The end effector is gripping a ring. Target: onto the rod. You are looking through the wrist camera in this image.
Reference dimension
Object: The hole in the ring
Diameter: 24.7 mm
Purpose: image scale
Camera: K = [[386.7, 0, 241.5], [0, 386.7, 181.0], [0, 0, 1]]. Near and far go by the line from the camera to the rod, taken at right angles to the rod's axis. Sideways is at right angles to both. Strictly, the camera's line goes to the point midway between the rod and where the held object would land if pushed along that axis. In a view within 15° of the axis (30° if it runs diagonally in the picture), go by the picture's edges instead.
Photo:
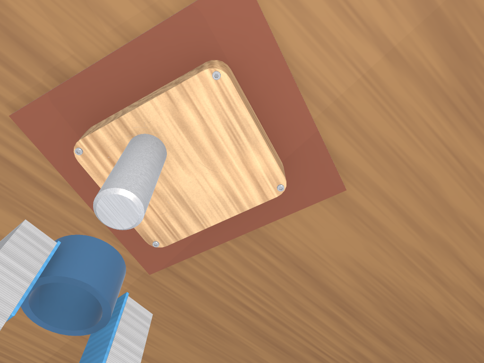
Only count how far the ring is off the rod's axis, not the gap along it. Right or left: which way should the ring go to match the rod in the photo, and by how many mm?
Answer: Right, 1.9 mm
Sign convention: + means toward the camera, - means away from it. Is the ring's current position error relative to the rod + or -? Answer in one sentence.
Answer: The error is -.
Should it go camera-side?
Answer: Yes.
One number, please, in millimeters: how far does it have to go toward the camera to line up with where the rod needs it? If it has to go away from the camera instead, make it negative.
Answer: +5.6 mm
